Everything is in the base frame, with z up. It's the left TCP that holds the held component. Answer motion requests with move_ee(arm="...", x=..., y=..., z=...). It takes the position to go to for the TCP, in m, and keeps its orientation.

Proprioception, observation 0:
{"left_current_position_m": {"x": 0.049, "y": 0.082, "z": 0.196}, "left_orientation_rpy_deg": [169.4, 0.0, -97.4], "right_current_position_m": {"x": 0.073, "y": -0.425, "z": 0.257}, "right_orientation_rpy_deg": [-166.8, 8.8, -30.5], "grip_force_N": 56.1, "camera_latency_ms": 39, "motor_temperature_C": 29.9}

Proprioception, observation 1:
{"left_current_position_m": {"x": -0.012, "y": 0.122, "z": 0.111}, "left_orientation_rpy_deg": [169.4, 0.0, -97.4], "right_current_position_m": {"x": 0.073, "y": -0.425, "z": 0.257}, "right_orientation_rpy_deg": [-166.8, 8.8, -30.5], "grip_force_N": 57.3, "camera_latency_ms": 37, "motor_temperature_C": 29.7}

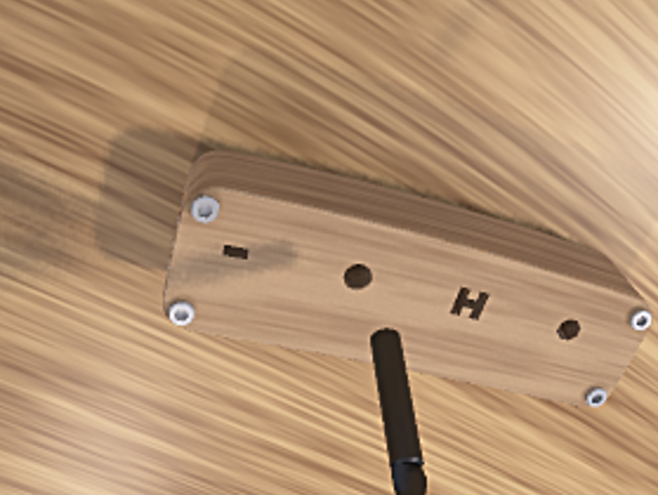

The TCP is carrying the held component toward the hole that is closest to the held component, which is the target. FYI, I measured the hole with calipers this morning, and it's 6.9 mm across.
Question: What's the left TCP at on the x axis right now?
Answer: -0.012
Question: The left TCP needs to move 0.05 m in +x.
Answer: move_ee(arm="left", x=0.038, y=0.122, z=0.111)
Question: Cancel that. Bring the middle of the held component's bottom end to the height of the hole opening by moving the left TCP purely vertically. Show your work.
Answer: Now at {"x": -0.012, "y": 0.122, "z": 0.111}
Move by {"x": 0.000, "y": 0.000, "z": -0.028}
x: -0.012 + 0.000 = -0.012
y: 0.122 + 0.000 = 0.122
z: 0.111 - 0.028 = 0.083
Answer: move_ee(arm="left", x=-0.012, y=0.122, z=0.083)
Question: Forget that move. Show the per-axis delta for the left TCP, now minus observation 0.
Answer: {"x": -0.061, "y": 0.040, "z": -0.085}
